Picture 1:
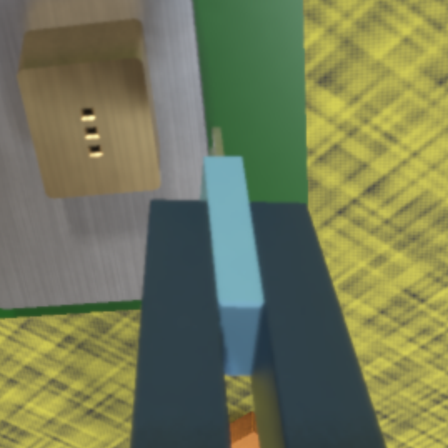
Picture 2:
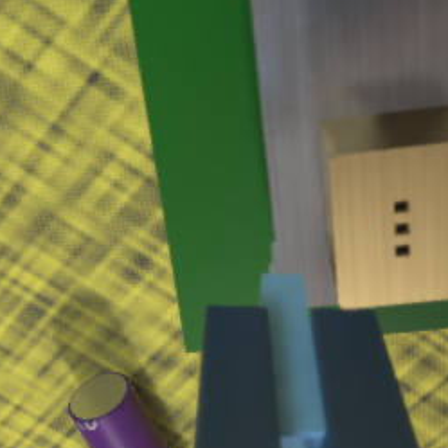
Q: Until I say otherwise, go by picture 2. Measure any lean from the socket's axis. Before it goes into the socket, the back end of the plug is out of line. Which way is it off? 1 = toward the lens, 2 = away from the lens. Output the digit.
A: 2

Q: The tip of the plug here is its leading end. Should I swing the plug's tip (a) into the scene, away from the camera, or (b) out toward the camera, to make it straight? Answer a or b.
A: a

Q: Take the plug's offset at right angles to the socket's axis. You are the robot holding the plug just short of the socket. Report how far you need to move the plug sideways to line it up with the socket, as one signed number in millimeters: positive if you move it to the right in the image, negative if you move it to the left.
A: +13 mm

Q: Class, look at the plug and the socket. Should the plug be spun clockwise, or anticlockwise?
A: anticlockwise

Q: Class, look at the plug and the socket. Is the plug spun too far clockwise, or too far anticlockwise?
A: clockwise

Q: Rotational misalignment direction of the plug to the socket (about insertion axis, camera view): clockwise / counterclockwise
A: clockwise
